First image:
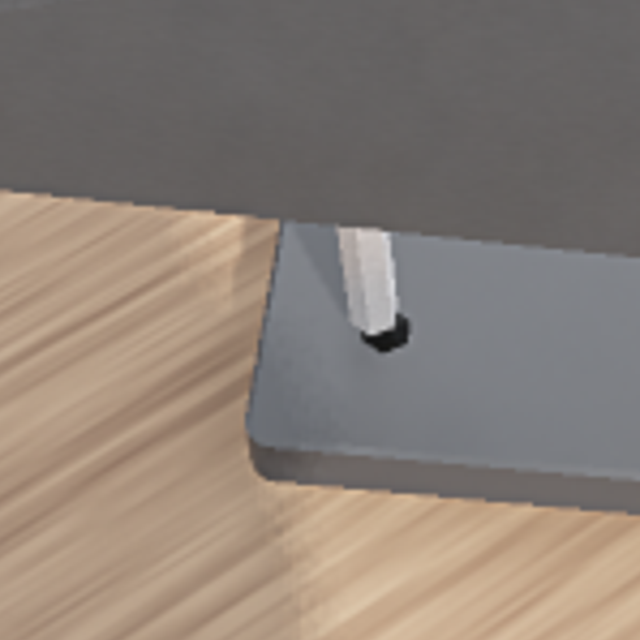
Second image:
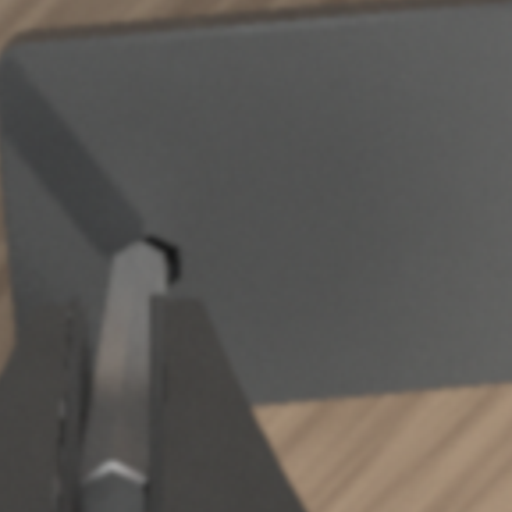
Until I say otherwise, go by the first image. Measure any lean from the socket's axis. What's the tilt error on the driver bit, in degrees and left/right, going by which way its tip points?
2° right

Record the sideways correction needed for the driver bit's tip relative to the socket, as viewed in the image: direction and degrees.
Left, 2°

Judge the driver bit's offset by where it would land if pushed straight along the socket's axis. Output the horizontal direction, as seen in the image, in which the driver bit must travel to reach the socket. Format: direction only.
right

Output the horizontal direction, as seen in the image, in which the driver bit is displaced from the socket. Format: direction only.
left

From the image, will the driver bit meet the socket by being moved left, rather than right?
No
